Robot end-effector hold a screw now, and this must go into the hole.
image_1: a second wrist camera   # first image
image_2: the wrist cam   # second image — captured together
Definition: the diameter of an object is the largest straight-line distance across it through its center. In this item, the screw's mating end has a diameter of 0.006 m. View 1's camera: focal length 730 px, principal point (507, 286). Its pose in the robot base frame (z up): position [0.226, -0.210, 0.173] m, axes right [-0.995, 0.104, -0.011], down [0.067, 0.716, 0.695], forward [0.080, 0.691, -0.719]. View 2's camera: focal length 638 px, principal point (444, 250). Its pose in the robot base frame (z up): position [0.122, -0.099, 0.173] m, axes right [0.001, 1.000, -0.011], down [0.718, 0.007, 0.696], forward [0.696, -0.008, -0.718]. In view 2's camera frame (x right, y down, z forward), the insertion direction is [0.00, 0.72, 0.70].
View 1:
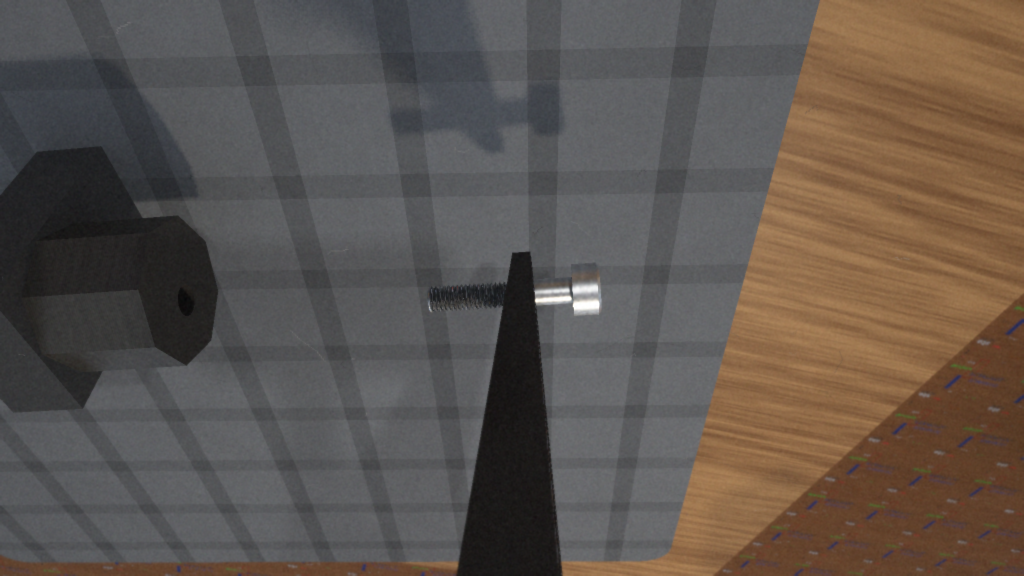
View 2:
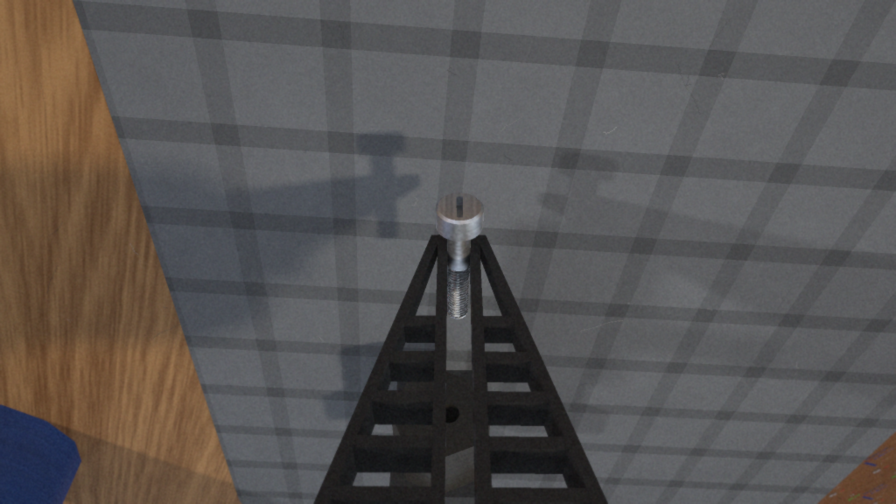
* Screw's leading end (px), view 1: (429, 299)
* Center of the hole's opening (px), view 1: (186, 300)
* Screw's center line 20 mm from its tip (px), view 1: (518, 293)
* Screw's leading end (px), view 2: (457, 311)
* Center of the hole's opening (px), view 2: (448, 413)
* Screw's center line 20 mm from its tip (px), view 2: (458, 259)
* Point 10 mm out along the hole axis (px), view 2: (448, 397)
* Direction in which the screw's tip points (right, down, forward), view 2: [0.00, 0.72, 0.70]
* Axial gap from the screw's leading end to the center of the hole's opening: 56.7 mm
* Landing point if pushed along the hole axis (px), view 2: (455, 420)
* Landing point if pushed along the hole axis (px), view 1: (186, 315)

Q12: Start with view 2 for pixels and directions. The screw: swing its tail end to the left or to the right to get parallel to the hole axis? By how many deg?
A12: 0°

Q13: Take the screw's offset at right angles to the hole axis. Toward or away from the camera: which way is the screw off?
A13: Toward the camera

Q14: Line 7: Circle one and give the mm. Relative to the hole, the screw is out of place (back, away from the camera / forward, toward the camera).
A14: Forward, toward the camera, 2.8 mm

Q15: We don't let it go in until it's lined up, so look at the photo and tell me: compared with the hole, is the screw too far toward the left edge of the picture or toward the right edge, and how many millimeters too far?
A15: Toward the right edge, 2.2 mm

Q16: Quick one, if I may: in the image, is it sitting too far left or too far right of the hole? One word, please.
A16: right

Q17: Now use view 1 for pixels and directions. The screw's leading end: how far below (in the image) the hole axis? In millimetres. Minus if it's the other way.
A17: +3.5
